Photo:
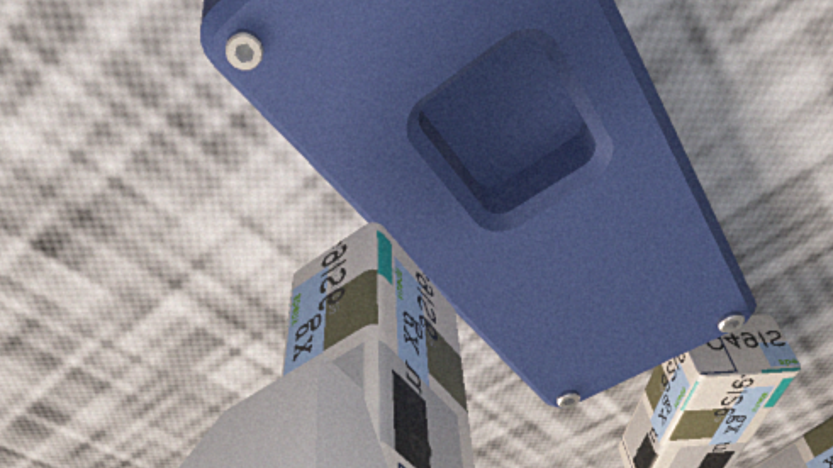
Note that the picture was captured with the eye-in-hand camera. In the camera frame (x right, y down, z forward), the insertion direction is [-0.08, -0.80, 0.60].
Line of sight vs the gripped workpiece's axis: 38 degrees
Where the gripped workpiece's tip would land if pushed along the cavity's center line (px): (368, 236)
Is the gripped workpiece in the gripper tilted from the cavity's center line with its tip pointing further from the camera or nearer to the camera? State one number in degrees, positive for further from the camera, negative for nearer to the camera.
+7
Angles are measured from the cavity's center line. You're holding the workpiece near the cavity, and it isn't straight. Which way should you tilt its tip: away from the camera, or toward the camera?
toward
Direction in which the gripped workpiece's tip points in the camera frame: [0.00, -0.73, 0.68]
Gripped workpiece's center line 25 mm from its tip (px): (377, 414)
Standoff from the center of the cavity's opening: 0.0139 m
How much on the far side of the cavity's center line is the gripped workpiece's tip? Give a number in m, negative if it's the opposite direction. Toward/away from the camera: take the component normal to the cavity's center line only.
+0.0100
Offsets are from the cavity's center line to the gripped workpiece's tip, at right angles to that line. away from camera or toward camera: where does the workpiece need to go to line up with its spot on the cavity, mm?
toward camera, 10.0 mm
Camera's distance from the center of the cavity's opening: 11.9 cm
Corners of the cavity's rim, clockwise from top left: (410, 122), (532, 33), (606, 160), (496, 228)
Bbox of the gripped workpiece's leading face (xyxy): [287, 216, 460, 362]
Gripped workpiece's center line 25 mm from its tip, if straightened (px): (392, 426)
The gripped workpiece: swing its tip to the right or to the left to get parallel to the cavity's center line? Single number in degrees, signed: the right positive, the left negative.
-3
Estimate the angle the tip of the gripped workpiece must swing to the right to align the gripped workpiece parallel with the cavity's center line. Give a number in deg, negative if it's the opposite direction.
-3
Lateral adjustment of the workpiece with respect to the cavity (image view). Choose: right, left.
Right
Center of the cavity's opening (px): (512, 142)
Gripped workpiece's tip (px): (375, 295)
